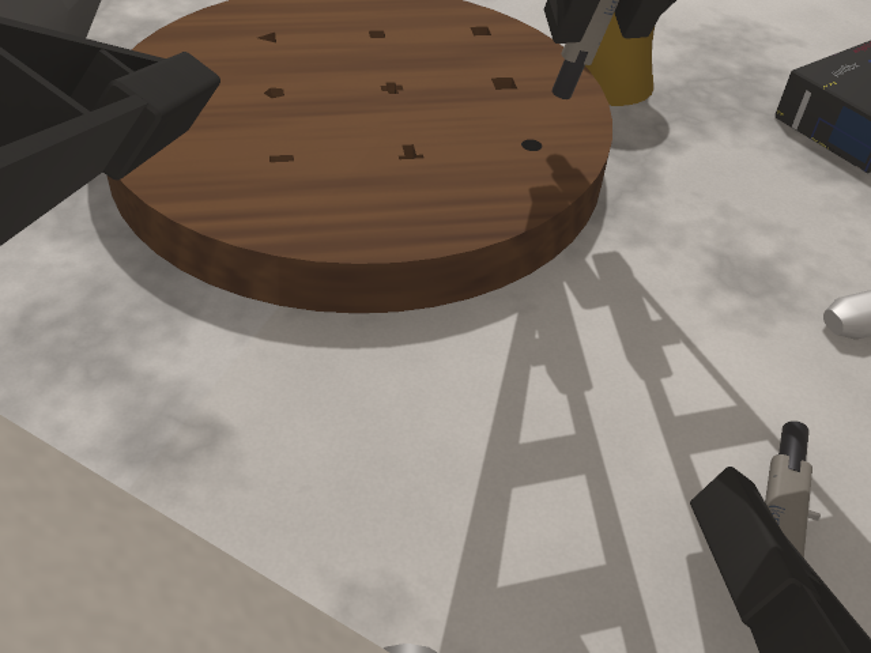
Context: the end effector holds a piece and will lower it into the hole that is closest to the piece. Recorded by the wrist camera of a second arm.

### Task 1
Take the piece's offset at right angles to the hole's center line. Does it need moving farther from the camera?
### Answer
No.
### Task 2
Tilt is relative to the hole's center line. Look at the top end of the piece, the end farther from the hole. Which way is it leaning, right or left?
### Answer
Right
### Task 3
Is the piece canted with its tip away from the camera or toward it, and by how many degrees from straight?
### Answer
Tip toward the camera, 5°
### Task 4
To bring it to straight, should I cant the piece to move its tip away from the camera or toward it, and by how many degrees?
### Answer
Tip away from the camera, 5°
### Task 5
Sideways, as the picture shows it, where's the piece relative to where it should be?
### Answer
Too far right
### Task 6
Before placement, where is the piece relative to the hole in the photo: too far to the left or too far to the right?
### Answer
It's too far to the right.
